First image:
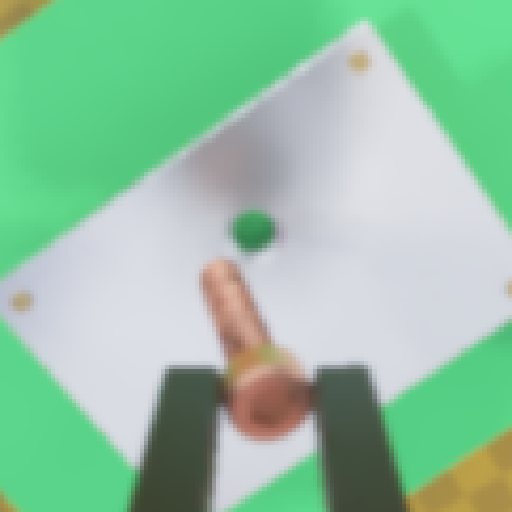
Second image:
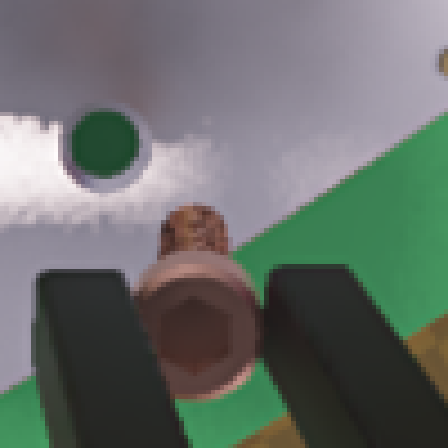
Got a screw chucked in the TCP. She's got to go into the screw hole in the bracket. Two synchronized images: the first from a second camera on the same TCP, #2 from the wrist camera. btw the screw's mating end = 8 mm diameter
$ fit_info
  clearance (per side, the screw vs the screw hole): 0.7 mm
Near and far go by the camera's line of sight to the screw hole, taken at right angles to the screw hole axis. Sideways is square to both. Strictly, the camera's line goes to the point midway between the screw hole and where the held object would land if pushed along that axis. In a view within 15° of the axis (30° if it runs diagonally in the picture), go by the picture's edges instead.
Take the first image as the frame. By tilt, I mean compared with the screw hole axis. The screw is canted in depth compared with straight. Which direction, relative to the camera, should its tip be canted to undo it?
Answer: Away from the camera
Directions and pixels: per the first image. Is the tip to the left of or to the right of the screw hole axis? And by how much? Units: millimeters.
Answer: left, 7.6 mm
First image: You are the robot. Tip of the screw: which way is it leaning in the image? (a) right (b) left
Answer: b
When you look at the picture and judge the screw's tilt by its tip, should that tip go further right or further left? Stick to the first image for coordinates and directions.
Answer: The tip should go further right.
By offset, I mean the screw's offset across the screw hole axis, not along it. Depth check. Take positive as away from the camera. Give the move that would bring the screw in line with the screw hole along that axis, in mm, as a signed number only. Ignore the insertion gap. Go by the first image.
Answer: +3.2
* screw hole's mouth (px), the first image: [254, 234]
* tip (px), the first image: [220, 278]
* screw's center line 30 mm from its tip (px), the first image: [257, 369]
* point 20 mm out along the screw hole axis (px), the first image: [262, 268]
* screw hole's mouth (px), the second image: [105, 147]
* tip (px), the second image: [194, 236]
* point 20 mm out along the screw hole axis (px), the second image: [117, 192]
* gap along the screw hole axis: 29.7 mm
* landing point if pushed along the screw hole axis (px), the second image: [165, 163]
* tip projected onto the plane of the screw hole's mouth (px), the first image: [213, 226]
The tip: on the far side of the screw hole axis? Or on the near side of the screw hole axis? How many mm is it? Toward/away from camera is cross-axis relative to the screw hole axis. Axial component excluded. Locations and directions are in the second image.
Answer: far side, 4.7 mm
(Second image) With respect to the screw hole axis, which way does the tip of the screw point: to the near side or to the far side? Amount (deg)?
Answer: far side, 8°
